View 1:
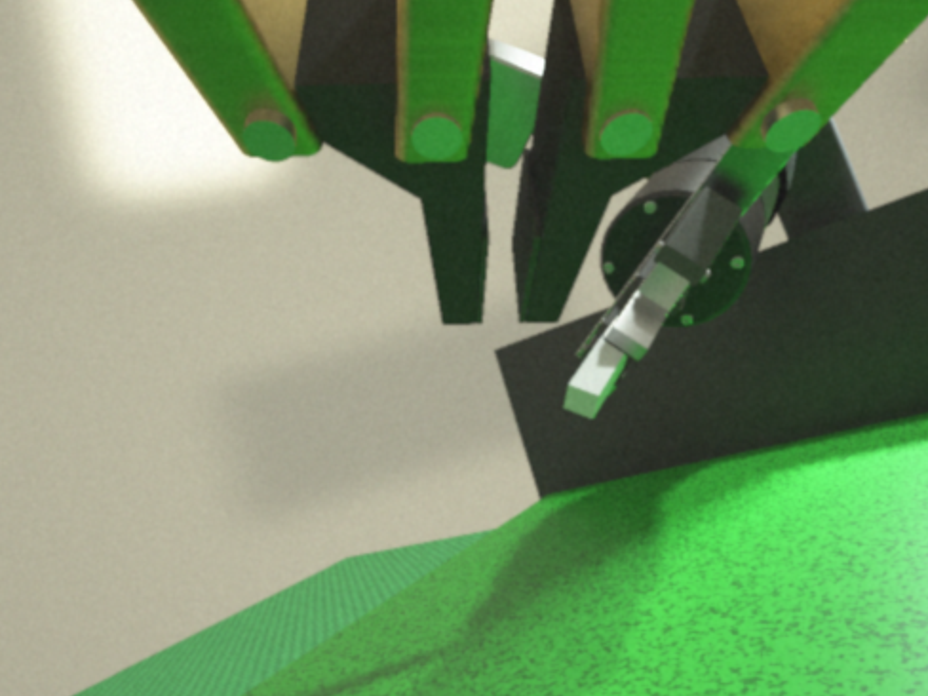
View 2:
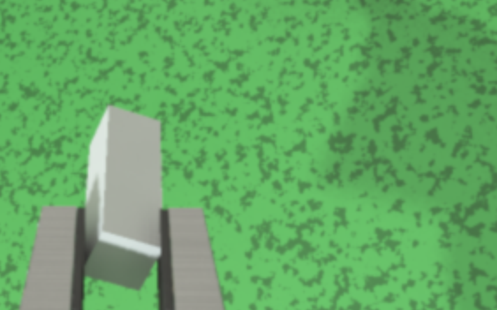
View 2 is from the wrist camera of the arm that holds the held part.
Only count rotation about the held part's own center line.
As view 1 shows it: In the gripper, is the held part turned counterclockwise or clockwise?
Counterclockwise
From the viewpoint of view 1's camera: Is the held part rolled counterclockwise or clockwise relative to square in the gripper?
Counterclockwise
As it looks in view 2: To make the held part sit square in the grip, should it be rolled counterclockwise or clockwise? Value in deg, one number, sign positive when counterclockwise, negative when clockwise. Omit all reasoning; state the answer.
19.5
